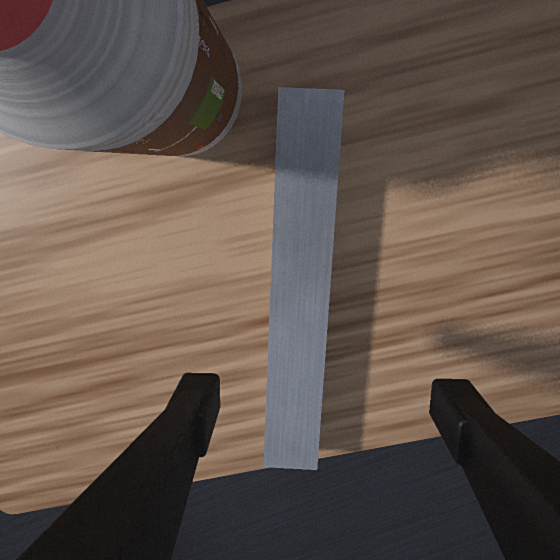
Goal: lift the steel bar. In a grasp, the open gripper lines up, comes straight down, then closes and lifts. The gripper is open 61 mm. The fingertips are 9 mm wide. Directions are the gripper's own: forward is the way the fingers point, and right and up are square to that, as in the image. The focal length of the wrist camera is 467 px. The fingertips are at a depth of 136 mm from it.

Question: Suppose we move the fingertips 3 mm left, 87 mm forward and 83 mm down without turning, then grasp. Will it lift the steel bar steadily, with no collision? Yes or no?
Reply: No

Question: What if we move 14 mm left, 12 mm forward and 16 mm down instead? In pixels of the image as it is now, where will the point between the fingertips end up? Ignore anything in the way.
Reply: [278, 421]

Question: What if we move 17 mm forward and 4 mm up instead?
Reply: [321, 359]

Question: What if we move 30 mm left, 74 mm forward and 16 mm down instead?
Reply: [246, 346]

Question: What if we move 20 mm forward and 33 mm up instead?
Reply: [324, 269]
